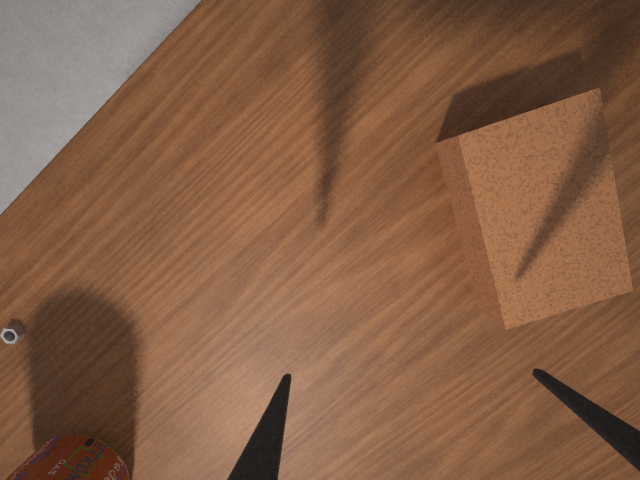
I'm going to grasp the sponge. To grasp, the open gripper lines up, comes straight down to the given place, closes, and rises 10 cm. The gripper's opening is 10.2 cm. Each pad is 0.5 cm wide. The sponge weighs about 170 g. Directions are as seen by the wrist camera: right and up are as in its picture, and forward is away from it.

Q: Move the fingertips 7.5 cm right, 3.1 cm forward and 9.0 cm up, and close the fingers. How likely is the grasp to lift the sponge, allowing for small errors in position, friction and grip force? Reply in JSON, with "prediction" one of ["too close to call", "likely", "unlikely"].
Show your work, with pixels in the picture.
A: Open fingertips: [440, 178] and [636, 174]
Their height above the table: 1.9 cm
Way in: clear.
The fingers overlap it by 1.0 cm from their tips.
Width at the pads: 7.0 cm
Once gripped, the pads press on it about 15° from head-on.
Weight: about 170 g
Center of mass: [530, 213], 2.1 cm horizontally from the middle of where it's gripped
The pads can hold that.
Answer: {"prediction": "likely"}

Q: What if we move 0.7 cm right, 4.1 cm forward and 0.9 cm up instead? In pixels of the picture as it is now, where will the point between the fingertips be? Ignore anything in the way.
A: [402, 327]

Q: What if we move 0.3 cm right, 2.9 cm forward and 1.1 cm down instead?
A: [400, 372]

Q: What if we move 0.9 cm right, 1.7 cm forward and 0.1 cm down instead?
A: [420, 362]
